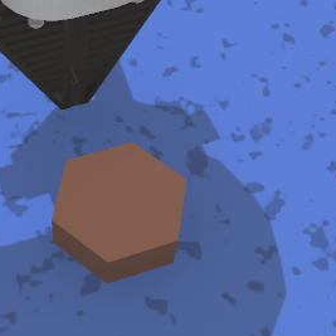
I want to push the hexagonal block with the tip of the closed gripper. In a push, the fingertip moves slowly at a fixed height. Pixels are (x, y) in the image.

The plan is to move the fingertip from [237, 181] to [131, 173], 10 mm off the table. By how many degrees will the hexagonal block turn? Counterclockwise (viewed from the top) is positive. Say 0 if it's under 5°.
30
